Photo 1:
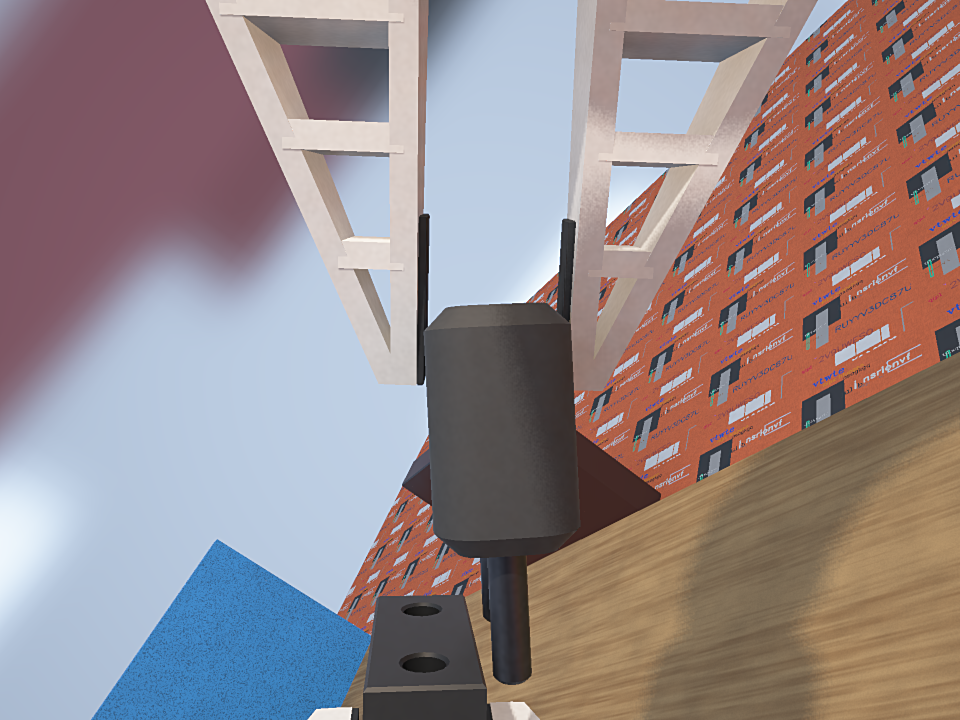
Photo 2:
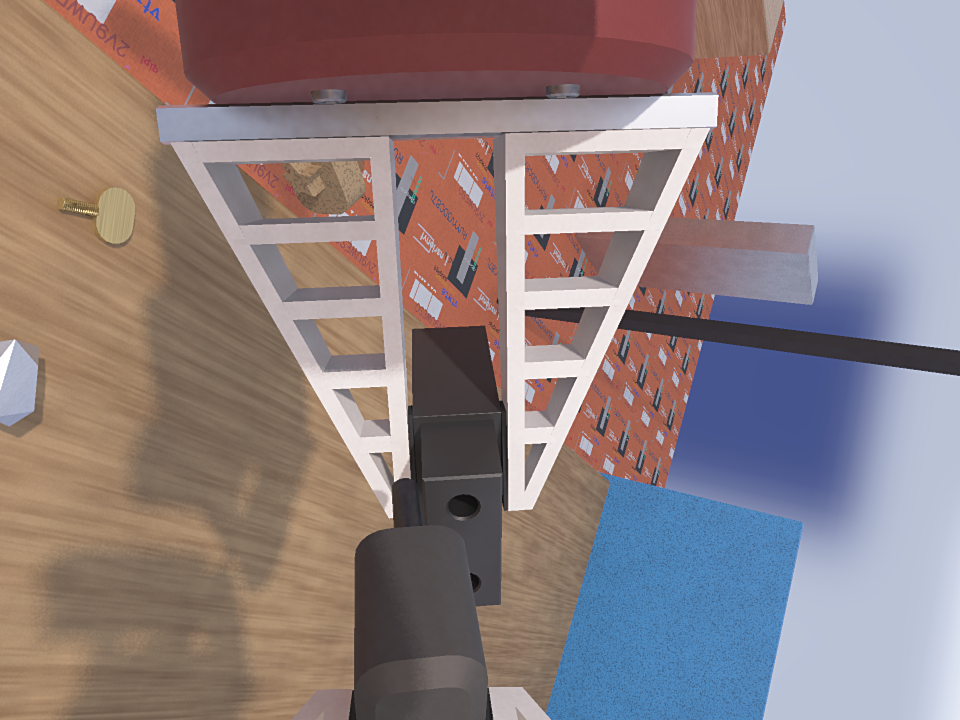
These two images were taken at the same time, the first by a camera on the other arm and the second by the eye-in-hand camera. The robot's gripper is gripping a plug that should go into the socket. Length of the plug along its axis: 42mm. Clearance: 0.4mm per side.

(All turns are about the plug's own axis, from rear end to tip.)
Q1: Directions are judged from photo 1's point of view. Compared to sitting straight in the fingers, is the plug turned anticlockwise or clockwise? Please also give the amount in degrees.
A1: 2° anticlockwise

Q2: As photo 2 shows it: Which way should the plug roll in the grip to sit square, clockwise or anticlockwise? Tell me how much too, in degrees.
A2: 2° clockwise

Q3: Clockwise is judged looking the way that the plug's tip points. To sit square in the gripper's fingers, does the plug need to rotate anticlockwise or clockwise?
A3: clockwise

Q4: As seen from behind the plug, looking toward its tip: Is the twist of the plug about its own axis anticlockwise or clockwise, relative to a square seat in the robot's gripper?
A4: anticlockwise
